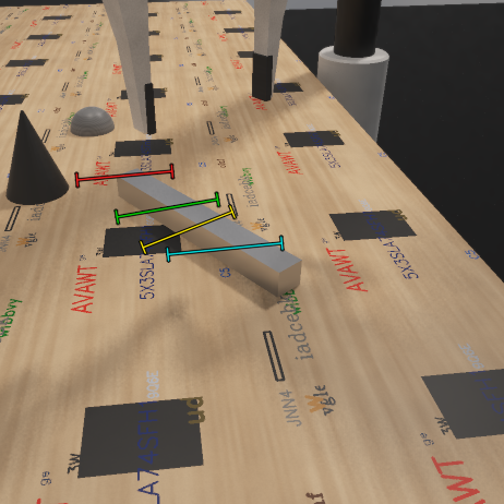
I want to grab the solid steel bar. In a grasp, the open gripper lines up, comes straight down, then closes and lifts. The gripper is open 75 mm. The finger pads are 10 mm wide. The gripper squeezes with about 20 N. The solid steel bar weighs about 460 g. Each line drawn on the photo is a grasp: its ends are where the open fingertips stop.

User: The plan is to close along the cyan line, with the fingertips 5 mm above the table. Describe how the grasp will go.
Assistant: It swings in the fingers, since they grip too far from its center of mass.
